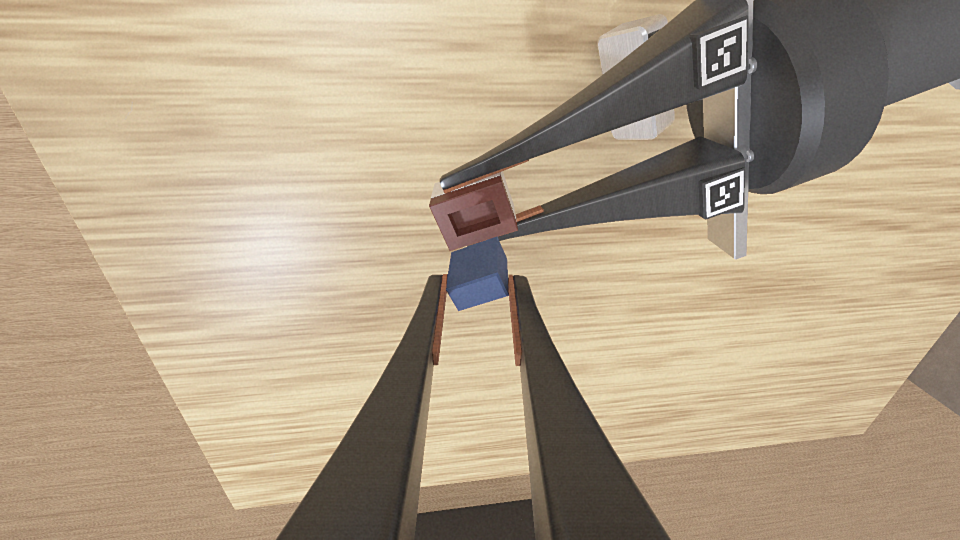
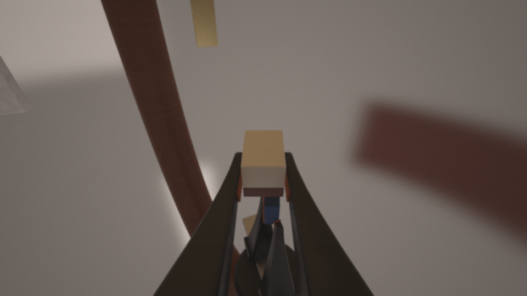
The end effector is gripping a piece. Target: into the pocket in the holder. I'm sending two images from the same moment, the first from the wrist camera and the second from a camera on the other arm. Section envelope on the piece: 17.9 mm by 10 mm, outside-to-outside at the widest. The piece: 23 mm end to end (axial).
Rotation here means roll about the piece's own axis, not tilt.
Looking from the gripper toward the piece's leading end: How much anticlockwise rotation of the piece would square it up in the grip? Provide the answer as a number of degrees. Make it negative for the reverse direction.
-24
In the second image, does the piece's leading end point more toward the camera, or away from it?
Toward
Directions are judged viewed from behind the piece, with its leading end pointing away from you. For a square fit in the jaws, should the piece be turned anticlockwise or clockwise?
Clockwise
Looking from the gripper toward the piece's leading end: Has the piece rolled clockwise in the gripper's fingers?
No
